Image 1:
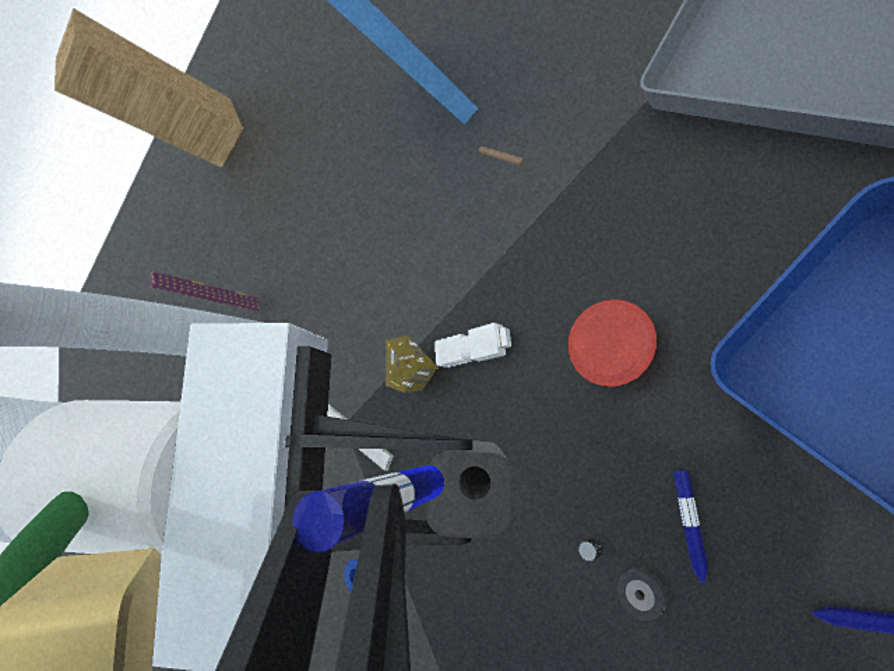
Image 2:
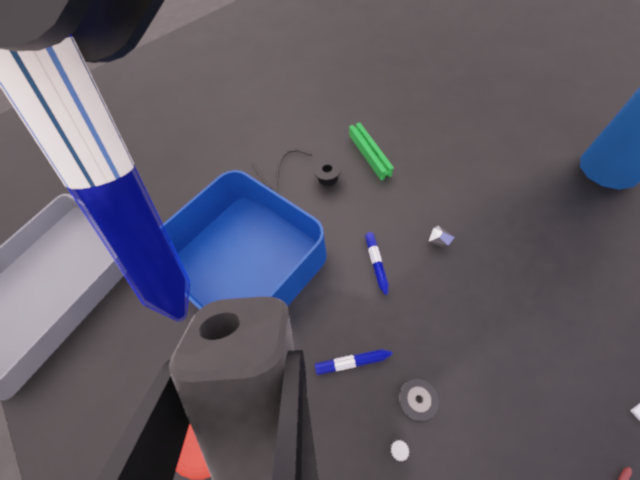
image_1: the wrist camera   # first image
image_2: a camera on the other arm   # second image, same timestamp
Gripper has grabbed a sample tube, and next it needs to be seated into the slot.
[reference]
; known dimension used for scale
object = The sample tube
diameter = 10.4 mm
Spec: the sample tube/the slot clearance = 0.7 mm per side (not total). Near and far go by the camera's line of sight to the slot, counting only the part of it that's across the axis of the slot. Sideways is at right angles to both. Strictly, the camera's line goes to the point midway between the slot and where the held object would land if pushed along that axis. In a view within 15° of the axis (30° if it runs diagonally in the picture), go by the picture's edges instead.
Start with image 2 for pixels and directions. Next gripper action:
Tilt the sample tube's tail end 6.5° to the right and 10.0° further from the camera, pivoting on its tip. Move the sample tube 0.0082 m to the right and 0.0099 m further from the camera. Then guide it straight in.
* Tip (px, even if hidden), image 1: (437, 478)
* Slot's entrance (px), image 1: (474, 482)
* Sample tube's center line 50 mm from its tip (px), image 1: (374, 501)
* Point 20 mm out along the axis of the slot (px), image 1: (474, 491)
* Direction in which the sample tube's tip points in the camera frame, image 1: [0.27, 0.20, 0.94]
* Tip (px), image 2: (181, 317)
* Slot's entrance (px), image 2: (219, 325)
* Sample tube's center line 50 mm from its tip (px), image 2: (54, 91)
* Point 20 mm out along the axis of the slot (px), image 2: (203, 266)
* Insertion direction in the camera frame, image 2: [0.08, 0.90, 0.43]
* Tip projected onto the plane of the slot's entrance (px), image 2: (195, 359)
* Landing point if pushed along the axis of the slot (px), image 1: (440, 473)

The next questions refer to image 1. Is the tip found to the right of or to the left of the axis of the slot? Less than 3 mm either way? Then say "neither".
Left

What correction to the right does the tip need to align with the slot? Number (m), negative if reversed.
+0.0125
